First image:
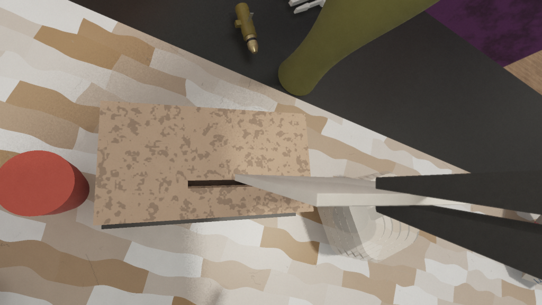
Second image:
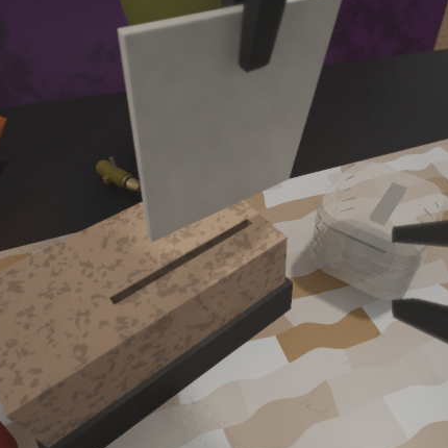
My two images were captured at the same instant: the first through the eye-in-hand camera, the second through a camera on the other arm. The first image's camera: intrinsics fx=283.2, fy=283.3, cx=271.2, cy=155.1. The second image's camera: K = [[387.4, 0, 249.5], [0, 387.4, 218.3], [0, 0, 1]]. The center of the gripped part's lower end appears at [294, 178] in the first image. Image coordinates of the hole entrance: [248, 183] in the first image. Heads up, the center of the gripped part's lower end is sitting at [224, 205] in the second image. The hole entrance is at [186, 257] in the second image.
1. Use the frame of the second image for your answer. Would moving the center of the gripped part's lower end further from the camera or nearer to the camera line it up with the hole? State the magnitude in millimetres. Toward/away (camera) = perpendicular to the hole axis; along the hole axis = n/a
8 mm nearer

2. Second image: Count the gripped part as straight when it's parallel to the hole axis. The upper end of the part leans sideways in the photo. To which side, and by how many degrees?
Right, 7°

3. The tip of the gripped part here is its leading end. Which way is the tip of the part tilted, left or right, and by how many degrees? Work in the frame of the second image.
Left, 7 degrees

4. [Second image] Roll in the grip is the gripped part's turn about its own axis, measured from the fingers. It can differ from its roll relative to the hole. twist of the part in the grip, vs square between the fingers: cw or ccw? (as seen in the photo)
cw

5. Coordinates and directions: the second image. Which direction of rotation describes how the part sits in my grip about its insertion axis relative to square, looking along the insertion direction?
Clockwise

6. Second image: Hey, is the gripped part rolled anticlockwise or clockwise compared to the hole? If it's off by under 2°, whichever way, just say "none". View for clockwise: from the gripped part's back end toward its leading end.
clockwise

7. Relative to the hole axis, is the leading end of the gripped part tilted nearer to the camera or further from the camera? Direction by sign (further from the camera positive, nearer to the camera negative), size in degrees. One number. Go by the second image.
9

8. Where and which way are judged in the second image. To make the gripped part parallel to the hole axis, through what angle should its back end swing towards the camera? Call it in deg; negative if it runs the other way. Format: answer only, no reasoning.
-9
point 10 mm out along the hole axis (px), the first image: [254, 180]
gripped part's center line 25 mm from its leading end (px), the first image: [322, 183]
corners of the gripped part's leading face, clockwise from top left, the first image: [235, 174], [345, 177], [344, 183], [234, 180]
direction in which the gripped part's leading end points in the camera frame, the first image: [-0.38, 0.00, 0.93]
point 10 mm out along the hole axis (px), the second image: [182, 239]
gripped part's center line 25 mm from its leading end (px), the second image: [230, 154]
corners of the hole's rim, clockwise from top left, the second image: [109, 297], [247, 218], [252, 223], [113, 305]
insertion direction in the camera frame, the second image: [0.03, 0.71, 0.70]
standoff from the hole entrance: 15 mm
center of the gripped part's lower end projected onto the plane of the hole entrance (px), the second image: [227, 234]
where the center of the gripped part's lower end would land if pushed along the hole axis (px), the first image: [282, 182]

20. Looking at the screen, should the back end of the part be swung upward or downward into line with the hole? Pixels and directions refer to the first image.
upward
